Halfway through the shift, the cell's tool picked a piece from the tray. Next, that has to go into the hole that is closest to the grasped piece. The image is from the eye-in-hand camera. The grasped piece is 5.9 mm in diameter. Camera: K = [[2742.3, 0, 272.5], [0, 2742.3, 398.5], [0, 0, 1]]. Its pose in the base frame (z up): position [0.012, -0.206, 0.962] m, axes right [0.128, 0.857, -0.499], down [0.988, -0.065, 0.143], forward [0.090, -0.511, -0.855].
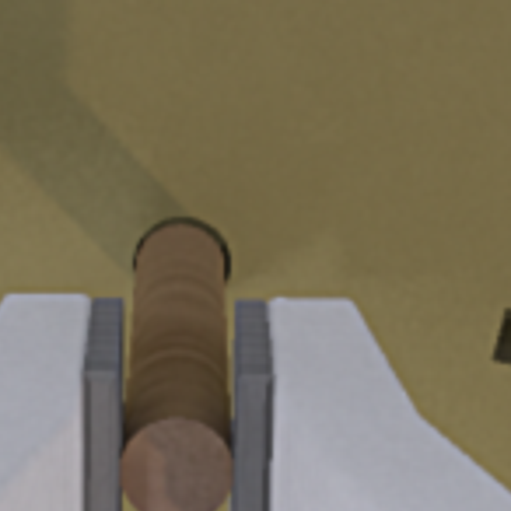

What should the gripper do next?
It's lined up and straight, so guide it straight in.

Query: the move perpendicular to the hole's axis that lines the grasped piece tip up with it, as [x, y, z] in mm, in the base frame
[-0.2, 0.2, -0.1]

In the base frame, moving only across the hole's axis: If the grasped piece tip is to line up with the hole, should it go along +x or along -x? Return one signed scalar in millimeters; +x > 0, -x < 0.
-0.2

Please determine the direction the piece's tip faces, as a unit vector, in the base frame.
[-0.21, -0.49, -0.84]

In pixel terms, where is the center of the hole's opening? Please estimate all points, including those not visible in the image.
(182, 264)

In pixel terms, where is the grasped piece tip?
(180, 267)

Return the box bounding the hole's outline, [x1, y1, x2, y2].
[133, 216, 231, 311]

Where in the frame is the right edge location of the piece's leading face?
(224, 267)

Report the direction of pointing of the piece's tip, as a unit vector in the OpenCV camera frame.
[-0.03, -0.29, 0.96]

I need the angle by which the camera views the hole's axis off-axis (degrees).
15

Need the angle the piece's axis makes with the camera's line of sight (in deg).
14

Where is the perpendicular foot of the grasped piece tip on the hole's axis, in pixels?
(182, 264)

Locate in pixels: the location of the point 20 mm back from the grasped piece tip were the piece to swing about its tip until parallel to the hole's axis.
(175, 354)

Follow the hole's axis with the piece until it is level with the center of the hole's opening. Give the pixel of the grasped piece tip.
(180, 267)

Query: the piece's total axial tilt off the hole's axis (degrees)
1
